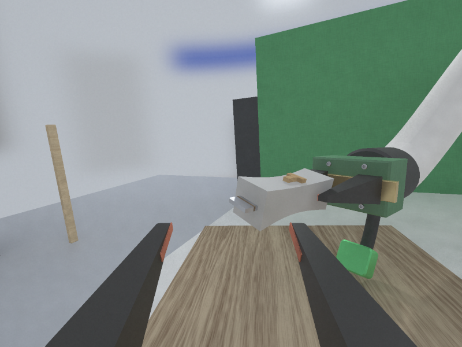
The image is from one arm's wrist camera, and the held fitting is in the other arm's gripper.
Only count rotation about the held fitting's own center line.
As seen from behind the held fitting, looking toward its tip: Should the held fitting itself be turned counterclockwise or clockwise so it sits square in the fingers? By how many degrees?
12° clockwise
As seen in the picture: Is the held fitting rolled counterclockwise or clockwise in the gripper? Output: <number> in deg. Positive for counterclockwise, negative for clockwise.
-12
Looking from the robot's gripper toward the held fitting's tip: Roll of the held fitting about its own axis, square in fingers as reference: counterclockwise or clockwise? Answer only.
counterclockwise
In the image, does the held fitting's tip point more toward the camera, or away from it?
toward
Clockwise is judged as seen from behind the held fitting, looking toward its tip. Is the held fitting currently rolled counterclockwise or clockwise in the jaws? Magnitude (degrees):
12° counterclockwise
